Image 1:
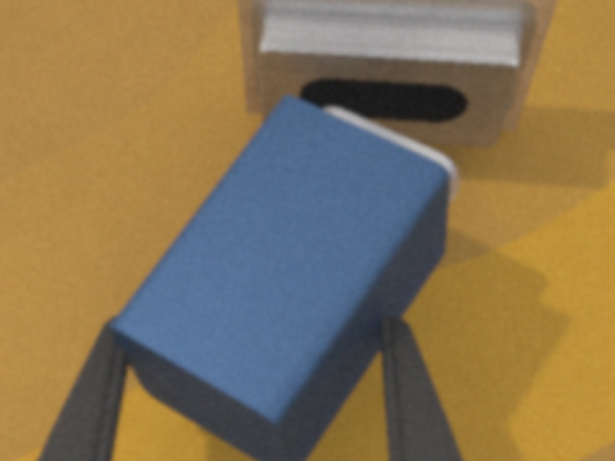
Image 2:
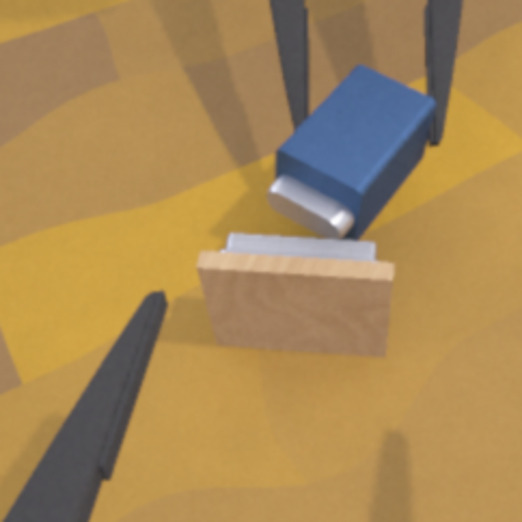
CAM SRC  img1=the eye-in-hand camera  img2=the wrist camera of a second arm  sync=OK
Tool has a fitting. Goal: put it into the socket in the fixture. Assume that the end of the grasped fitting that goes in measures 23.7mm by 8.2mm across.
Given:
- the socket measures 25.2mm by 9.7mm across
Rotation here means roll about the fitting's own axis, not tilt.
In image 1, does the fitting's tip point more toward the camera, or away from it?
Away

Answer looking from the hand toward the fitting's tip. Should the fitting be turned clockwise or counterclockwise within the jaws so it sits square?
Clockwise

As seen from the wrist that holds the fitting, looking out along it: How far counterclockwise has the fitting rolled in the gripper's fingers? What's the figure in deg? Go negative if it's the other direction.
6
